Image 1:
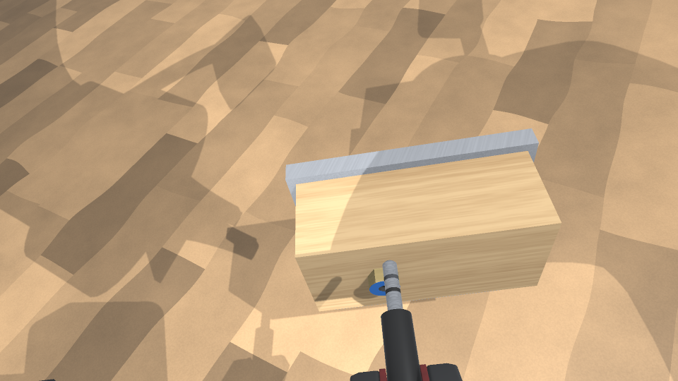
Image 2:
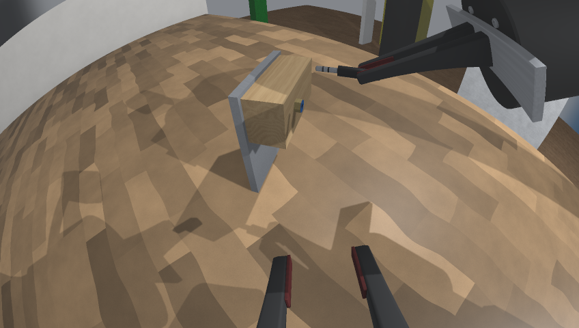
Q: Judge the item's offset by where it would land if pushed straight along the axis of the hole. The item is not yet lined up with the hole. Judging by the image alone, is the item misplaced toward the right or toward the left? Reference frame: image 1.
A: Toward the right
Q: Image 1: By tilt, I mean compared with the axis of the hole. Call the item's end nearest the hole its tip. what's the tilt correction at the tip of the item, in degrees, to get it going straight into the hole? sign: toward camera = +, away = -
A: +2°
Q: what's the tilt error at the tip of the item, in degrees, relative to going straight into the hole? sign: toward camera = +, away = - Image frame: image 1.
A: -2°
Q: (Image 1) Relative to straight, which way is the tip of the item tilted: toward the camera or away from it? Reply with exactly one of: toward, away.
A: away
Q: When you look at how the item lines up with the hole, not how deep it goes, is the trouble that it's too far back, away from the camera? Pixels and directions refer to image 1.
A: No
